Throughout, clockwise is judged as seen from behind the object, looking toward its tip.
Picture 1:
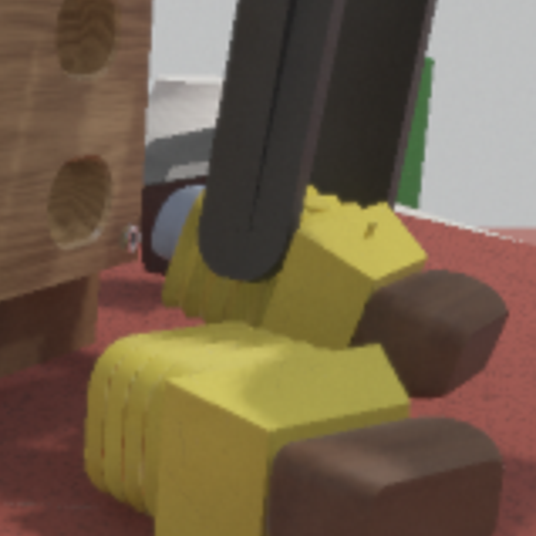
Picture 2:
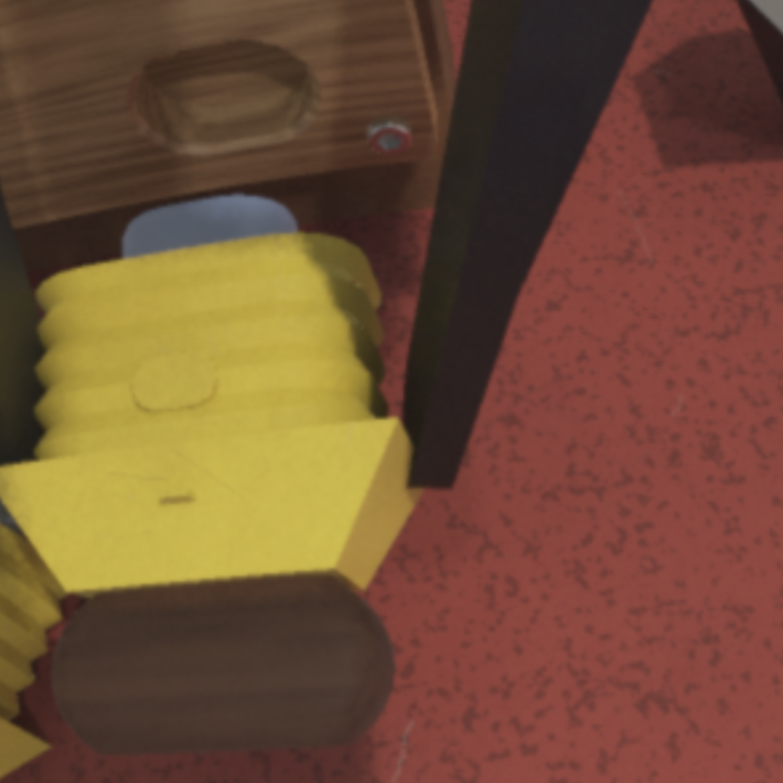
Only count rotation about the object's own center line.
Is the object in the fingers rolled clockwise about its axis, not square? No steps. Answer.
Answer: No
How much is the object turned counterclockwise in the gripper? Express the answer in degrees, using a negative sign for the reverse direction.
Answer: 14
